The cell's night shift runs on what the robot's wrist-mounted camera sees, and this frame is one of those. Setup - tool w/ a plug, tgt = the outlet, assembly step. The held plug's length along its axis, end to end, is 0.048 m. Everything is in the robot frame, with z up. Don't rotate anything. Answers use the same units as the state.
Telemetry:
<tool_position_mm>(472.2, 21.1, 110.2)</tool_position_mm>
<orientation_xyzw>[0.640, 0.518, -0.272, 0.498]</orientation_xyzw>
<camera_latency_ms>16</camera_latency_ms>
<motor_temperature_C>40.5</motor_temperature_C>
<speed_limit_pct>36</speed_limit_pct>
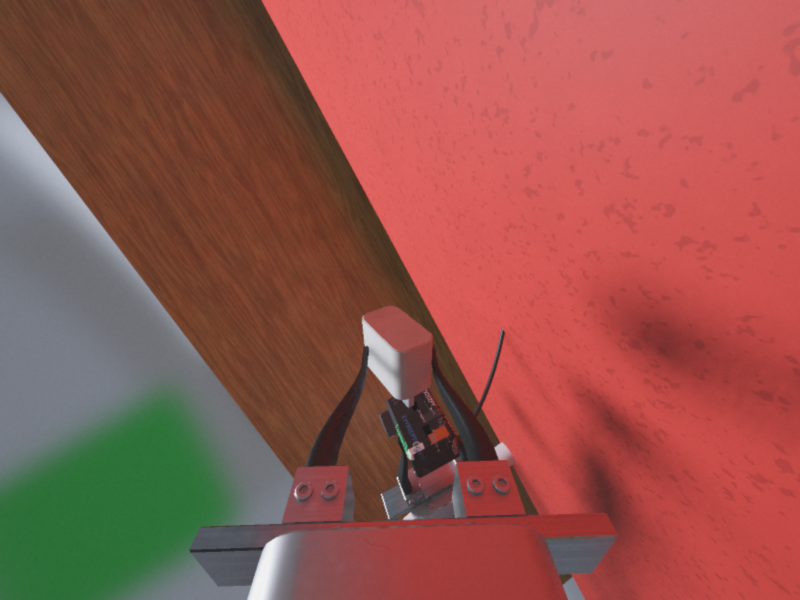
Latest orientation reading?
[0.640, 0.518, -0.272, 0.498]
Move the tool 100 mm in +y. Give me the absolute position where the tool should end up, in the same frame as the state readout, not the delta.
(472.2, 121.1, 110.2)
